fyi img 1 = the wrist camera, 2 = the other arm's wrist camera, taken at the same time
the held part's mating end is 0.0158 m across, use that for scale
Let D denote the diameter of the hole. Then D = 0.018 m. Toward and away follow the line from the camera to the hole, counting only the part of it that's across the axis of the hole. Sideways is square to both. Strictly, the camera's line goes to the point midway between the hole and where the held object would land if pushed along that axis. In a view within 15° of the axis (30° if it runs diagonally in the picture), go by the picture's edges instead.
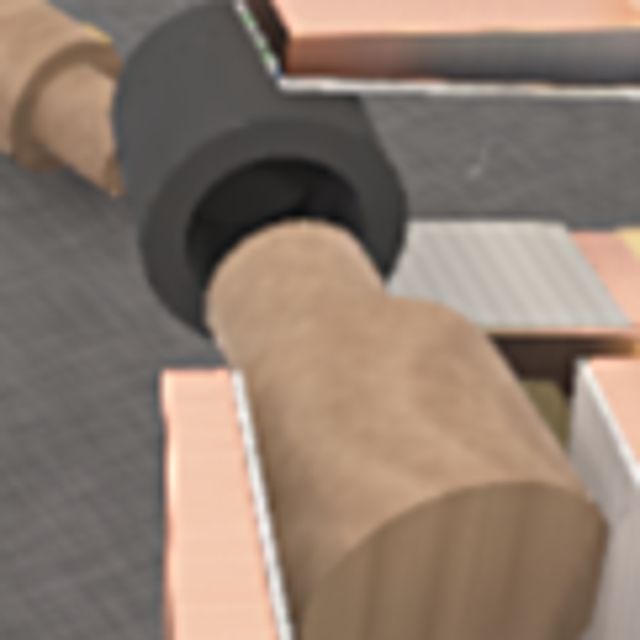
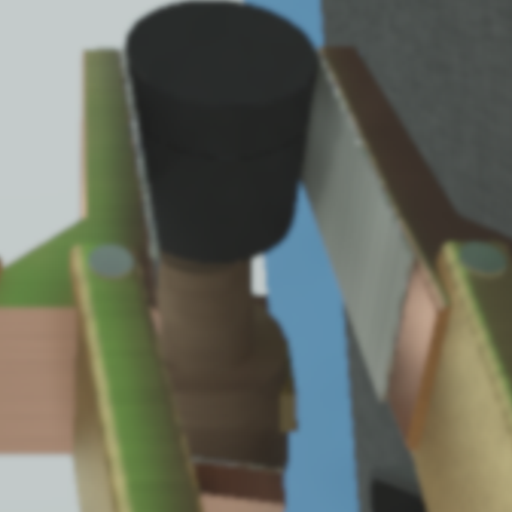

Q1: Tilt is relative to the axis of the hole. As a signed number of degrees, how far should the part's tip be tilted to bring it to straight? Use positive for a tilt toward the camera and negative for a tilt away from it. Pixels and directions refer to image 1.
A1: -9°
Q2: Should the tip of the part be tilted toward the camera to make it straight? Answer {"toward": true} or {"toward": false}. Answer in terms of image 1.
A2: {"toward": false}
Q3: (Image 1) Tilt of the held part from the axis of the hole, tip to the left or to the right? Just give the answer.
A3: Left
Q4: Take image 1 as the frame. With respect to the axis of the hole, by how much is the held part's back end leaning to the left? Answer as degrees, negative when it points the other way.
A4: -6
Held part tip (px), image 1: (285, 288)
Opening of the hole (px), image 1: (275, 236)
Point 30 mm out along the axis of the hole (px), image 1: (340, 414)
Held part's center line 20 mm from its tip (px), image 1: (362, 428)
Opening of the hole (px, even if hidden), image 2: (205, 201)
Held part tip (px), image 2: (200, 245)
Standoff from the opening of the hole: 9.6 mm
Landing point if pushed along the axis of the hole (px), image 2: (205, 198)
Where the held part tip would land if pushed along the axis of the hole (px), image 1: (267, 237)
